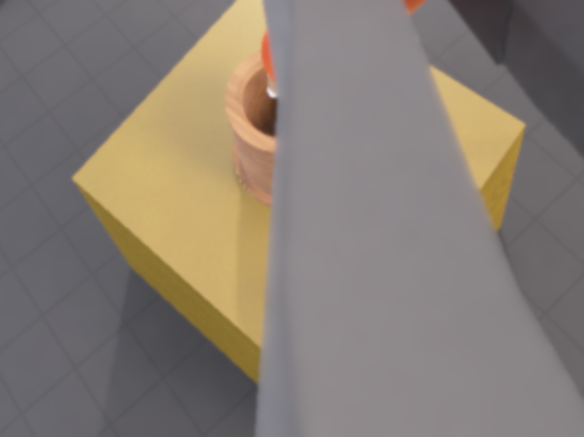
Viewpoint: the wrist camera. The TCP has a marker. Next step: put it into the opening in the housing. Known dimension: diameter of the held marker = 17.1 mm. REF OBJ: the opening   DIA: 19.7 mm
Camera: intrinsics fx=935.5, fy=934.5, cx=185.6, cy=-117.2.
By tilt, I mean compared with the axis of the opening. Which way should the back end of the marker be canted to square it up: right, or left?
It should be canted left.
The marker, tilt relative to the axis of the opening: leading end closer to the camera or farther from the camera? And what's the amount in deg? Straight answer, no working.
17° farther
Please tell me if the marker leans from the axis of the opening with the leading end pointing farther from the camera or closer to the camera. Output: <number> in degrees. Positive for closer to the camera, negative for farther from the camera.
-17
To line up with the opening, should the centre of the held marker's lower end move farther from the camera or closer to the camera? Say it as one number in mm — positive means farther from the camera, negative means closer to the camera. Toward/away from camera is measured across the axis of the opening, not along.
+2.6
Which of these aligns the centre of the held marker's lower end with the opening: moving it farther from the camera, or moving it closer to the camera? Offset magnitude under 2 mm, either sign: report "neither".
farther
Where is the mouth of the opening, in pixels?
[282, 96]
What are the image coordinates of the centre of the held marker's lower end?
[272, 92]
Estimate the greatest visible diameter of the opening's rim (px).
83
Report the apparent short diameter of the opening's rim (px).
76
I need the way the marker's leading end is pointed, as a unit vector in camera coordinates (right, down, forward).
[-0.09, 0.42, 0.90]
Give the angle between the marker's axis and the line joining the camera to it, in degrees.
16
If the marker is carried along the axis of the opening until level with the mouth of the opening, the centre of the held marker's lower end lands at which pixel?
[275, 108]
